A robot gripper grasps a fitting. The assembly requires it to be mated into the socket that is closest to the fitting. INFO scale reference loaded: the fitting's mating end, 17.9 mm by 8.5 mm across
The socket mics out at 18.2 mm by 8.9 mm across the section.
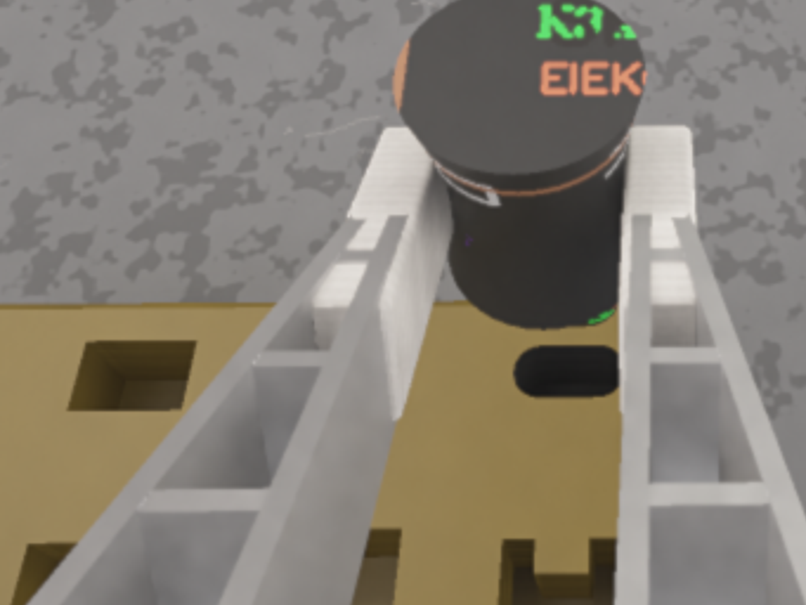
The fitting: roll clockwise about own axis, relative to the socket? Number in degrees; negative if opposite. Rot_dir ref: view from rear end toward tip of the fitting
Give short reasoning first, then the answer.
Across its tip, its midline runs from (499, 300) to (615, 299)
Matched to the socket, that would run from (499, 300) to (615, 299)
So it's rolled about 0°
So: 0
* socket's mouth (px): (569, 371)
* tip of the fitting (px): (557, 300)
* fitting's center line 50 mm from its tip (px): (527, 119)
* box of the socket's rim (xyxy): [513, 344, 624, 398]
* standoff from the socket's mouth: 27.9 mm
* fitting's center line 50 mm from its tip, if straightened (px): (527, 117)
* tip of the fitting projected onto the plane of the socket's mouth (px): (569, 370)
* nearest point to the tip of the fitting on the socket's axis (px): (557, 301)
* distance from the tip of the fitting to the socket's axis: 0.2 mm
